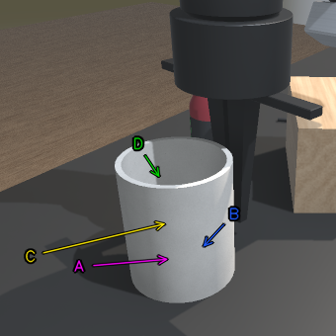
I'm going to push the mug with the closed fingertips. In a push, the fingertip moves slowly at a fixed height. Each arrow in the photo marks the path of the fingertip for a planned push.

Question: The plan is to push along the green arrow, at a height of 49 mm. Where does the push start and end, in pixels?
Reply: From (145, 155) to (158, 176)

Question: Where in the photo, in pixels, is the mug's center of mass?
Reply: (177, 219)

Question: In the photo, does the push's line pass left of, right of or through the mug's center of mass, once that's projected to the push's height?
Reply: Through it

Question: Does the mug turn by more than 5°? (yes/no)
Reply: no
